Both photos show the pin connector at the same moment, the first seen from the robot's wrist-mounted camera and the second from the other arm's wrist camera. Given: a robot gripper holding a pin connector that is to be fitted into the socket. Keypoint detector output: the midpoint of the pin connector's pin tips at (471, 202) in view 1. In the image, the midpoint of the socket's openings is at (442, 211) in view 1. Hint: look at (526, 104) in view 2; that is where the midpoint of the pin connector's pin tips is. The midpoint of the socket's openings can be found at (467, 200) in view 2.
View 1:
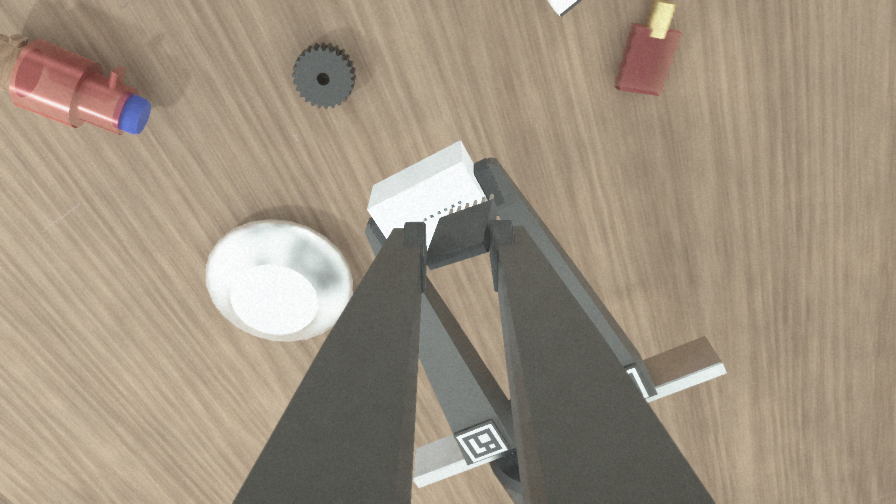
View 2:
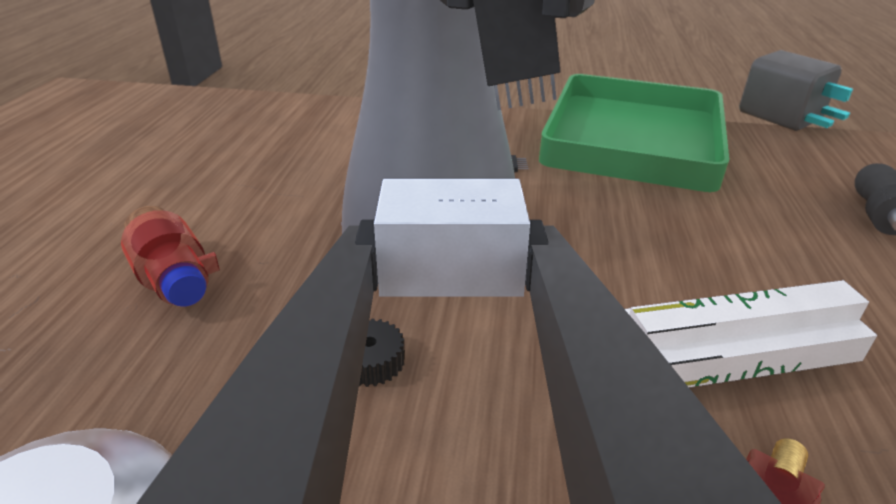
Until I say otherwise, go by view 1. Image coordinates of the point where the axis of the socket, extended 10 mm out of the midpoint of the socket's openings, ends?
(442, 225)
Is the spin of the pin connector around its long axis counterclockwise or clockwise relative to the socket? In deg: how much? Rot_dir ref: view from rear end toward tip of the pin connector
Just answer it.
clockwise, 2°
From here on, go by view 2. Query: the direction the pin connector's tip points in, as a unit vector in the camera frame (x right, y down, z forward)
[0.20, 0.84, 0.50]
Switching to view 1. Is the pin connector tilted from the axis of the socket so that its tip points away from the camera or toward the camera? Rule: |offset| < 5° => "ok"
ok
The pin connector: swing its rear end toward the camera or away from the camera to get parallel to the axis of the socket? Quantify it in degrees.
toward, 4°
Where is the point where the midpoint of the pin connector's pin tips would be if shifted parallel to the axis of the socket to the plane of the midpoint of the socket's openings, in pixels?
(469, 174)
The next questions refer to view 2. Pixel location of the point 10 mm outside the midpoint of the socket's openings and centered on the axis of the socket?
(468, 161)
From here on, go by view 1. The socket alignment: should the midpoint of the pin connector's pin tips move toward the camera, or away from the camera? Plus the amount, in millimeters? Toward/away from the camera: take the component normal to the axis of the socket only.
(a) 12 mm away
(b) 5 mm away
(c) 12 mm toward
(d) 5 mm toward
a
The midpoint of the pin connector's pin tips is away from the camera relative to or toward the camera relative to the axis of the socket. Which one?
toward
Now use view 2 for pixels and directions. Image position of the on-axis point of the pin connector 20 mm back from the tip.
(514, 13)
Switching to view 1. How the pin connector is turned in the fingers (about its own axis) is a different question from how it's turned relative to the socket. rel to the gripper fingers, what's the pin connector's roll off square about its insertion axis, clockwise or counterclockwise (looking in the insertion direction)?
counterclockwise
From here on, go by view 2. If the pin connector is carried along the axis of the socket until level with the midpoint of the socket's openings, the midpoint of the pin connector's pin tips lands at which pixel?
(520, 186)
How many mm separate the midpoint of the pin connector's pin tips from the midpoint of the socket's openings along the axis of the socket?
21 mm
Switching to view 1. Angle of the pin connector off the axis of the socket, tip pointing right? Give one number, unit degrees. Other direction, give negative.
+11
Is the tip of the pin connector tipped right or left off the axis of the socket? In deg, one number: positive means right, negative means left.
+11
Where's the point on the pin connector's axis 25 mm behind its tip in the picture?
(457, 250)
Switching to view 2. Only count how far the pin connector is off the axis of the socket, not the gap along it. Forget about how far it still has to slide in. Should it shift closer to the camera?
Yes
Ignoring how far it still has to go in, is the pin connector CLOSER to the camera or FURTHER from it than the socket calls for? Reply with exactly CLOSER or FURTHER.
FURTHER
